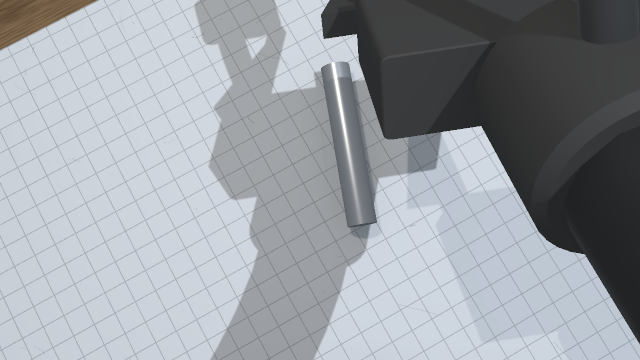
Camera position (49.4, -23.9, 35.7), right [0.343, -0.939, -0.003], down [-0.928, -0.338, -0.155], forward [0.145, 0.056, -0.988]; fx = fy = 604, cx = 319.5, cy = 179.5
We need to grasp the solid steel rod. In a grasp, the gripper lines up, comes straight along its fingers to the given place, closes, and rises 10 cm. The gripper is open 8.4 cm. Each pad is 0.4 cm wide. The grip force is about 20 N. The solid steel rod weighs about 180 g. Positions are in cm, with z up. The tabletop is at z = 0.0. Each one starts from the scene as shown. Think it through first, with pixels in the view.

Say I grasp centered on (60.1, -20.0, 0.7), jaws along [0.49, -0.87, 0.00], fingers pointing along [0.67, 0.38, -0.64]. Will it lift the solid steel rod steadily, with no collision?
Open fingertips: (252, 94) and (390, 72)
Their height above the table: 0.7 cm
Way in: clear.
The fingers overlap it by 1.8 cm from their tips.
Width at the pads: 1.7 cm
Once gripped, the pads press on it about 10° from head-on.
Weight: about 180 g
Center of mass: (348, 144)
The pads can hold that.
Answer: Yes.

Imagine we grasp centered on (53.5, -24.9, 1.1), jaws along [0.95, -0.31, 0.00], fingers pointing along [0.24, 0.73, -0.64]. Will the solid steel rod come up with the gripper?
Open fingertips: (316, 271) and (405, 157)
Their height above the table: 1.1 cm
Way in: clear.
The fingers overlap it by 0.9 cm from their tips.
They meet a corner or a slope.
That's too steep for friction to hold.
Answer: No.

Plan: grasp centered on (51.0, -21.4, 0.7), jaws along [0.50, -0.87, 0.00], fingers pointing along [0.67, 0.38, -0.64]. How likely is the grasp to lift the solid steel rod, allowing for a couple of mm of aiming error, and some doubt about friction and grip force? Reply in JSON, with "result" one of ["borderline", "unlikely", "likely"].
Open fingertips: (218, 246) and (361, 222)
Their height above the table: 0.7 cm
Way in: a finger hits the solid steel rod at (374, 222).
Answer: {"result": "unlikely"}

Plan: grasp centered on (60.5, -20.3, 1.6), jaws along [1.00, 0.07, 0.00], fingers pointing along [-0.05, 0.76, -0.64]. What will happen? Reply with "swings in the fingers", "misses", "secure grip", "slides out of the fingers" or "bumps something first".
Open fingertips: (308, 142) and (347, 10)
Their height above the table: 1.6 cm
Way in: clear.
The fingers overlap it by 0.5 cm from their tips.
They meet a corner or a slope.
That's too steep for friction to hold.
Answer: slides out of the fingers

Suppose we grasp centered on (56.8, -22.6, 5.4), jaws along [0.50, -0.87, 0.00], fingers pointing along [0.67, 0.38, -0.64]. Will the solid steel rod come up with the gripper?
Open fingertips: (266, 142) and (427, 116)
Their height above the table: 5.4 cm
Way in: clear.
Between the pads: nothing. They close 4.7 cm to the side of it.
Answer: No.
